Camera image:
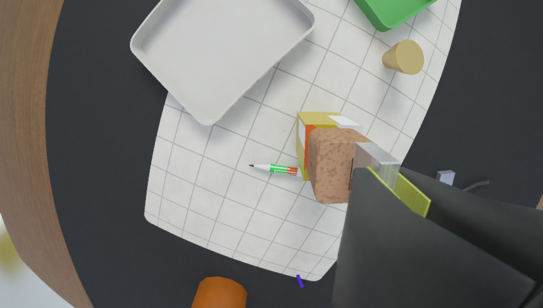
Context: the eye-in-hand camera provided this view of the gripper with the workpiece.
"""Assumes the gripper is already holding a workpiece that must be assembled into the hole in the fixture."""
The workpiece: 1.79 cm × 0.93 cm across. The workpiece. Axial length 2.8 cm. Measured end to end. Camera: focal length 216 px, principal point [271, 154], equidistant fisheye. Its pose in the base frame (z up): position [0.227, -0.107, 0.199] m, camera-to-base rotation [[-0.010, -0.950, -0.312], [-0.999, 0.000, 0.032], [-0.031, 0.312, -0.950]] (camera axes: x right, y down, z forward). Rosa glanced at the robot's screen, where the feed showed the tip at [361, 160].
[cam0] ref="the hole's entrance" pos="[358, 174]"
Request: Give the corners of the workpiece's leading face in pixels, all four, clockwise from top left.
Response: [355, 143], [371, 143], [366, 175], [352, 176]
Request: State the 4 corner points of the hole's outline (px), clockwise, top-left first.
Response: [352, 158], [369, 157], [364, 189], [348, 190]
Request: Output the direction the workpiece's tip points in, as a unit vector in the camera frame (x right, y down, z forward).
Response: [0.03, -0.31, 0.95]
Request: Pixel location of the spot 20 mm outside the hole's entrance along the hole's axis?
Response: [372, 191]
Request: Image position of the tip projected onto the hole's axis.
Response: [364, 181]
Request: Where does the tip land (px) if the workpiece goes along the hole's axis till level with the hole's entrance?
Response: [356, 154]
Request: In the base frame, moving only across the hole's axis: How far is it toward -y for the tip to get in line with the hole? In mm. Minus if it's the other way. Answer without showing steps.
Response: +3.0
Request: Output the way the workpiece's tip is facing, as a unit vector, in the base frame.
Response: [0.00, 0.00, -1.00]
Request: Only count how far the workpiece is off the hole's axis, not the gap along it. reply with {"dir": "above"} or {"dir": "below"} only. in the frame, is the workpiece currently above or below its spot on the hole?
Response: {"dir": "above"}
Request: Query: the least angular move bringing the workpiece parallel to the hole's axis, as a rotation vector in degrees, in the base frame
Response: [0, 0, 0]
